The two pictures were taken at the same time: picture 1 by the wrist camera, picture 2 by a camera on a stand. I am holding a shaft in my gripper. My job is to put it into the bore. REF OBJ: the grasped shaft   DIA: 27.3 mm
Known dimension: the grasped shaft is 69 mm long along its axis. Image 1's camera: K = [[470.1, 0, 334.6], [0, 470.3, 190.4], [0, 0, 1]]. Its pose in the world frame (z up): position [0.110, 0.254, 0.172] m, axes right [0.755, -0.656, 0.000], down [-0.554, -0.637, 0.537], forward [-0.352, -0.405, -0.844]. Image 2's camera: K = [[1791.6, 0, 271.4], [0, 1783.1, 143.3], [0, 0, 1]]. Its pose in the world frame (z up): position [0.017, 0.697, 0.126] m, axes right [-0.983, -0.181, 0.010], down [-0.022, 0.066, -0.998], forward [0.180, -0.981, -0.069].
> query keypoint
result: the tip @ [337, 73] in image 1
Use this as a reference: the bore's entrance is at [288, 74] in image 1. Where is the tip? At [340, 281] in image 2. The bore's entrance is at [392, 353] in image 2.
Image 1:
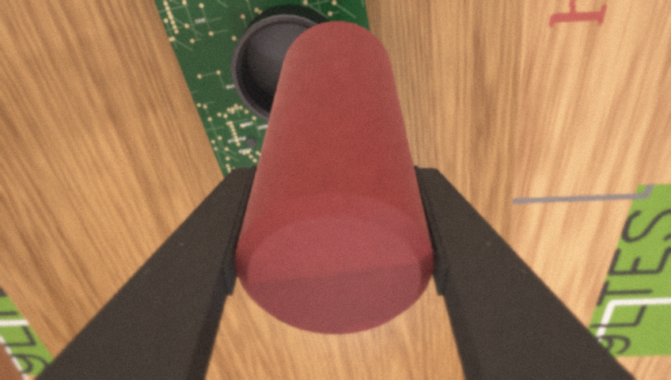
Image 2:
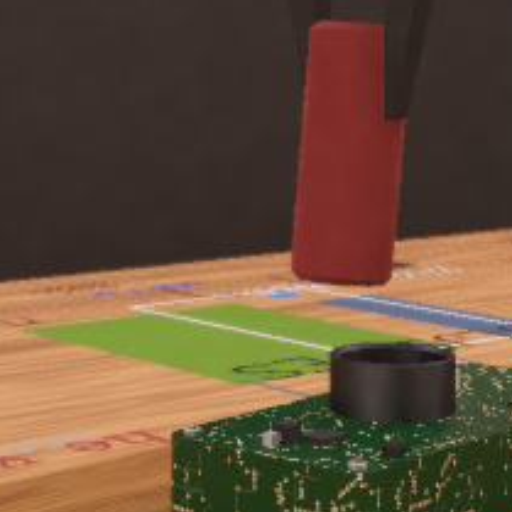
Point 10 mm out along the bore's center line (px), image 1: [285, 86]
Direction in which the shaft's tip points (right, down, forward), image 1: [0.01, -0.60, 0.80]
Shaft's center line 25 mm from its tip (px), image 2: [348, 189]
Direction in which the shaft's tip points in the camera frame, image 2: [-0.08, 1.00, 0.02]
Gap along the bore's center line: 18 mm
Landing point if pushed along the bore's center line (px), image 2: [339, 347]
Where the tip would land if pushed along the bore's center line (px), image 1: [336, 52]
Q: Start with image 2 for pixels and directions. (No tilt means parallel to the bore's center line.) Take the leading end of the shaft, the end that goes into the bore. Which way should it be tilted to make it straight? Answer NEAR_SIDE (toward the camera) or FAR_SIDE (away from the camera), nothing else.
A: FAR_SIDE
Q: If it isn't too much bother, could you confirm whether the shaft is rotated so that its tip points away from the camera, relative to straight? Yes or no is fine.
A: No
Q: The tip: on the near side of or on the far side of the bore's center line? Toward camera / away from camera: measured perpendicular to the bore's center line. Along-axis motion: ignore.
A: Far side
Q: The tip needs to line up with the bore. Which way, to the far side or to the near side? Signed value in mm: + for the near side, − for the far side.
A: 6
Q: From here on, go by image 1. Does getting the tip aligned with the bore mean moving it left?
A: Yes
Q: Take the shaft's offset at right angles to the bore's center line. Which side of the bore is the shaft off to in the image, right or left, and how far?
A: Right, 13 mm
